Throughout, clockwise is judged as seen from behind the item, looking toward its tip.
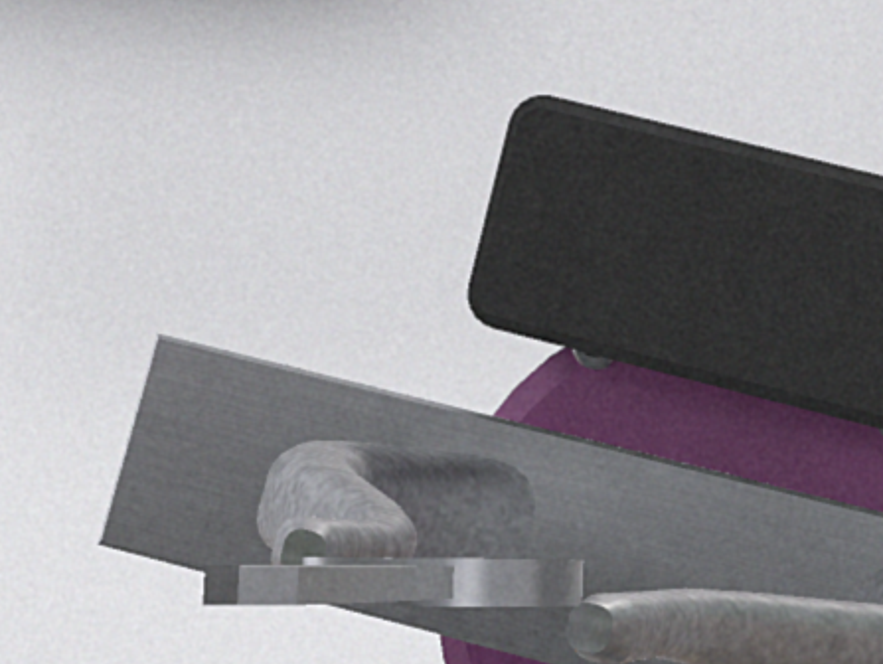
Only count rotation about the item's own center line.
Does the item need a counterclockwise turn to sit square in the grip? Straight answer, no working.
Yes
